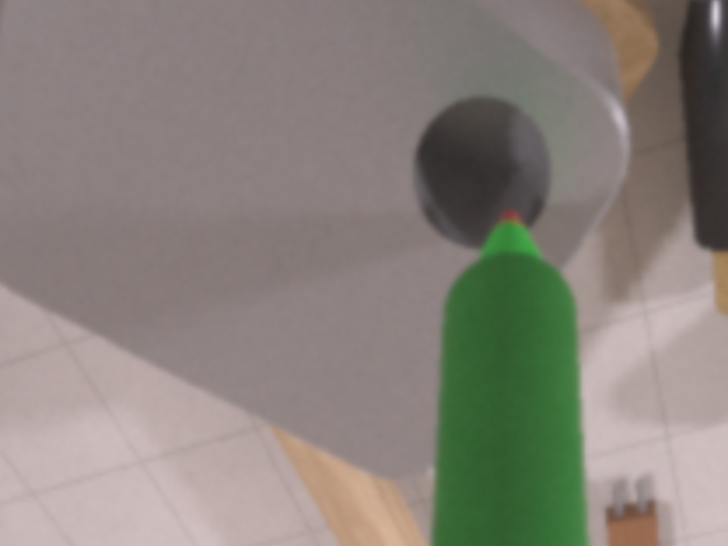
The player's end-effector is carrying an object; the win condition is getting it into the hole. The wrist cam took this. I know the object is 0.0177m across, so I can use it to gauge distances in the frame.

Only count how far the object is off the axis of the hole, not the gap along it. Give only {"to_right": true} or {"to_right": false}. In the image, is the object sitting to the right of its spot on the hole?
{"to_right": true}

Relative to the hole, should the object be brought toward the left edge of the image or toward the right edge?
It should be brought toward the left edge.

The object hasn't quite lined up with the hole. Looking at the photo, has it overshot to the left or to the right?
It has overshot to the right.

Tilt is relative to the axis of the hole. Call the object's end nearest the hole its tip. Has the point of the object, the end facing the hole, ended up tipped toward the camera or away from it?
Toward the camera

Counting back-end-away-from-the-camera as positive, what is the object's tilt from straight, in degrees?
1.9 degrees

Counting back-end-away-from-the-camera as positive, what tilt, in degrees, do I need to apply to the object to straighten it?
-1.9 degrees

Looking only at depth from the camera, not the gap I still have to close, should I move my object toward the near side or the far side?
Toward the near side.

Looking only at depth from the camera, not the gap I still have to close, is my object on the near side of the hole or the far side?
It's on the far side.

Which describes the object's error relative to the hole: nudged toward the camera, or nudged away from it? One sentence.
It's nudged away from the camera.
